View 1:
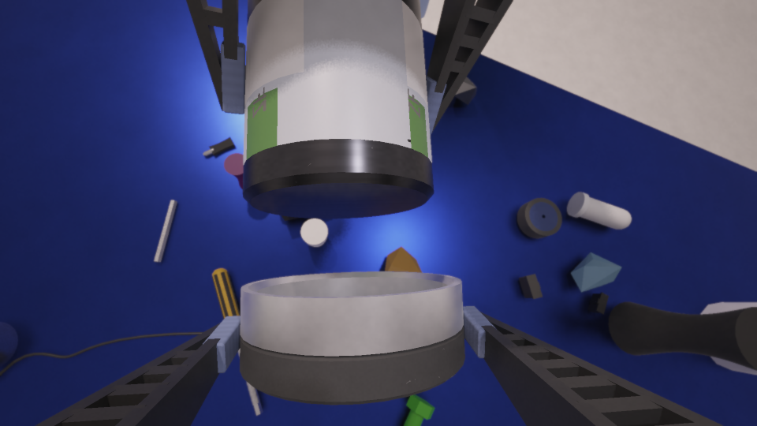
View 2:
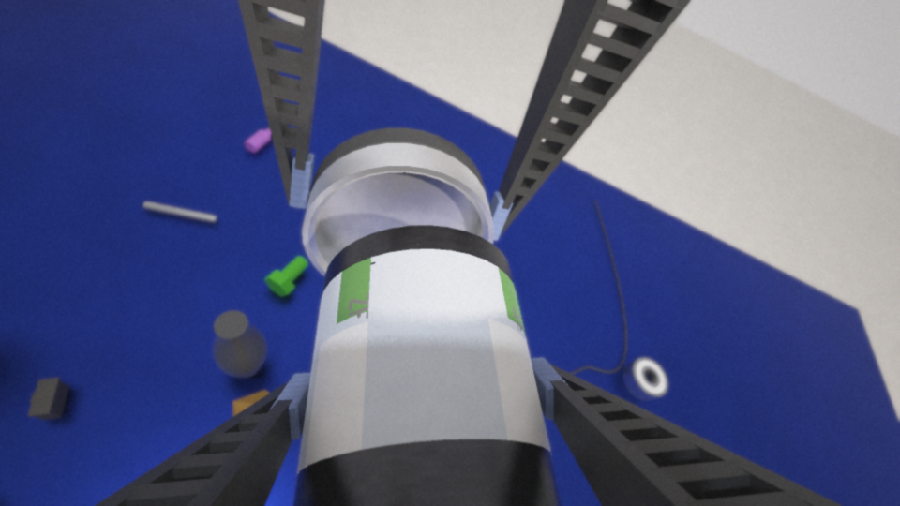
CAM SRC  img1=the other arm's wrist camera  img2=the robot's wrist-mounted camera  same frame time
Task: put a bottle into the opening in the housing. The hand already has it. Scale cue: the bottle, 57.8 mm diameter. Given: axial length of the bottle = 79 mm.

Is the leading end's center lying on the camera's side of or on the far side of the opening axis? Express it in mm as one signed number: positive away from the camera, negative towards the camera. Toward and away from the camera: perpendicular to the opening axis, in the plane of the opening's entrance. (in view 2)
-8
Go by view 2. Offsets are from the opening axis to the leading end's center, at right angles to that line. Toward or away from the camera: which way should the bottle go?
Away from the camera
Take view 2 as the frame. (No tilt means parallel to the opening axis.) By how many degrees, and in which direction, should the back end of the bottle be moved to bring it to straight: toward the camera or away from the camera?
4.7°, toward the camera
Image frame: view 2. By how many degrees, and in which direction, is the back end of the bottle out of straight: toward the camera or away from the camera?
4.7°, away from the camera
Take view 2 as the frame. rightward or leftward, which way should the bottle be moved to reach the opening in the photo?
leftward
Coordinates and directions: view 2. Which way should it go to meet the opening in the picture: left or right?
Left
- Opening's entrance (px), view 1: [353, 280]
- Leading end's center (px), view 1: [341, 205]
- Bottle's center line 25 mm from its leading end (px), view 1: [339, 130]
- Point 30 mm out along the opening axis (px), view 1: [352, 192]
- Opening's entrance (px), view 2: [401, 244]
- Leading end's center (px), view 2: [419, 281]
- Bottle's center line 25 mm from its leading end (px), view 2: [422, 355]
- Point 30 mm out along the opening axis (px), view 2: [402, 311]
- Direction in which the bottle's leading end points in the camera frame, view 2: [-0.08, -0.78, 0.62]
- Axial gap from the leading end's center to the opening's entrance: 24 mm
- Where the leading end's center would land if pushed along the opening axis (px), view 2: [416, 229]
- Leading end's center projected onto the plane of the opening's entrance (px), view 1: [342, 284]
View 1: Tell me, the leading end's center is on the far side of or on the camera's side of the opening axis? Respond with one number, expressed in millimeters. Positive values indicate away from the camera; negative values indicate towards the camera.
-9
